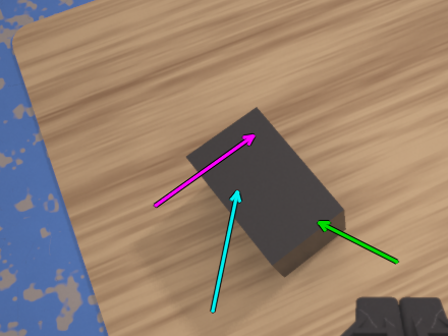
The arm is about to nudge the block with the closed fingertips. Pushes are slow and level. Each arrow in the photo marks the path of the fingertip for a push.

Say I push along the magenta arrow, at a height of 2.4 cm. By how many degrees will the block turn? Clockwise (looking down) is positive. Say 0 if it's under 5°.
48
